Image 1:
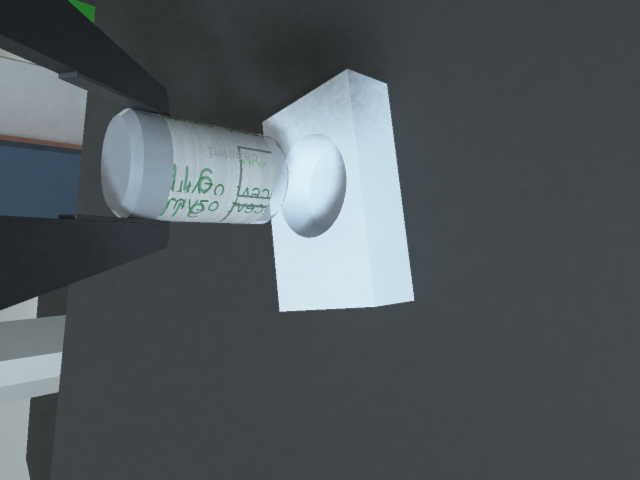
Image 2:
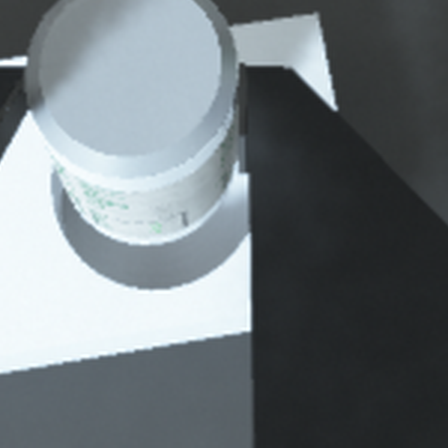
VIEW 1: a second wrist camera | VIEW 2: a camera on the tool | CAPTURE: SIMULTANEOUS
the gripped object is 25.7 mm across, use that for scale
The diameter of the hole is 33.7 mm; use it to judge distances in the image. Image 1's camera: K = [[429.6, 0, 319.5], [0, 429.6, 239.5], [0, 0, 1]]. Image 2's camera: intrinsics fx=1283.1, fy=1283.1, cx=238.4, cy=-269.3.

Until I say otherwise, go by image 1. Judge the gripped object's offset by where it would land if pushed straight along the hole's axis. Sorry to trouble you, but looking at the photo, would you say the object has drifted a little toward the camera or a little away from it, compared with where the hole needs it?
toward
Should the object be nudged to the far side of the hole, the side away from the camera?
Yes
